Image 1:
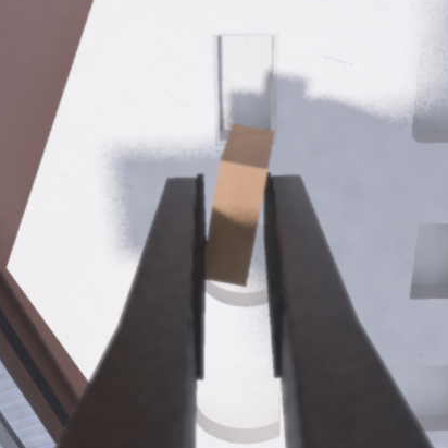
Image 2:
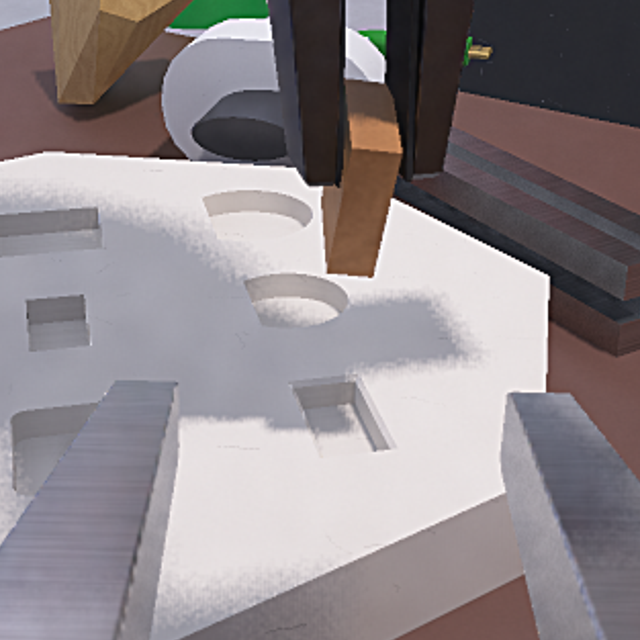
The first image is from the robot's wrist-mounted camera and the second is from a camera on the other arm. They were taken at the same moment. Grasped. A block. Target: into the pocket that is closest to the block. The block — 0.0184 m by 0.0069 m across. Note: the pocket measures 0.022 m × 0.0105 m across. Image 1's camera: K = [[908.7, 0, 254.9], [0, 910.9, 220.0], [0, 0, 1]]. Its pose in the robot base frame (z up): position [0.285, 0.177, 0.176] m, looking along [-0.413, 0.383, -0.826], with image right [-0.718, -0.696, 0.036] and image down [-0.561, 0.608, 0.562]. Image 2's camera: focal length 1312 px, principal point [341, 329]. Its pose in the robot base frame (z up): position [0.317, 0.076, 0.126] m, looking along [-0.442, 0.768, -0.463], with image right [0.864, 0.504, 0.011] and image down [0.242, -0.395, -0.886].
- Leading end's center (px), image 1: [244, 180]
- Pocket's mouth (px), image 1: [245, 91]
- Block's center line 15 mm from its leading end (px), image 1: [237, 210]
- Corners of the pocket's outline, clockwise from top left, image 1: [216, 37], [273, 37], [272, 141], [219, 142]
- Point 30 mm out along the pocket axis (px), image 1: [250, 172]
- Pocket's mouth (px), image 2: [340, 413]
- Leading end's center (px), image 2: [346, 237]
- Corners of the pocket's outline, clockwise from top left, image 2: [293, 383], [355, 376], [391, 446], [324, 454]
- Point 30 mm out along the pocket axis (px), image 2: [342, 240]
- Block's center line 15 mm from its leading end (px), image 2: [363, 153]
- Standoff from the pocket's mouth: 29.6 mm
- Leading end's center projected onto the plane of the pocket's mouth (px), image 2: [343, 407]
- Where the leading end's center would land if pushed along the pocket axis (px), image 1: [240, 99]
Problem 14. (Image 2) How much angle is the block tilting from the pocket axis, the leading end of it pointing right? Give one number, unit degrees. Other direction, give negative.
-9
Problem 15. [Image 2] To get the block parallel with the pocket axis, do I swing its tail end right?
No
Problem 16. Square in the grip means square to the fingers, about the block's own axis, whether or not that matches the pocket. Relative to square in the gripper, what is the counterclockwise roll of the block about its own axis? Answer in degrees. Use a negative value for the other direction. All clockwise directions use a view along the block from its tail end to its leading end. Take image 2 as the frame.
-10
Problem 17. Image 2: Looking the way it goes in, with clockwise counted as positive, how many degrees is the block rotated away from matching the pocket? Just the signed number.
+9
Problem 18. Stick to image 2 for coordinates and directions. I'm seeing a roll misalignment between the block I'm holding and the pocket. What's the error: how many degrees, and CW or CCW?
9° CW
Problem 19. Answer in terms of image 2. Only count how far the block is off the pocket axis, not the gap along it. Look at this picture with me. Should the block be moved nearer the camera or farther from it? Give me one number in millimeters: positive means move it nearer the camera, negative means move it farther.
+1.9 mm
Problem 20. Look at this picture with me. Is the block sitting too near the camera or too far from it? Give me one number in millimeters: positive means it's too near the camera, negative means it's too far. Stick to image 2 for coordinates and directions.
-1.9 mm
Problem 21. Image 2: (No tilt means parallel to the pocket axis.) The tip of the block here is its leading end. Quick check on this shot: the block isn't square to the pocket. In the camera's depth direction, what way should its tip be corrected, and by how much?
Toward the camera, 13°
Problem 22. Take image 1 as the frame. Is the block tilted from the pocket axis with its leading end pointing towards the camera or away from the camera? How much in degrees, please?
15° away
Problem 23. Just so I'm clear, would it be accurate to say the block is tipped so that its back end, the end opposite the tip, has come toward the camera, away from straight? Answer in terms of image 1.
Yes
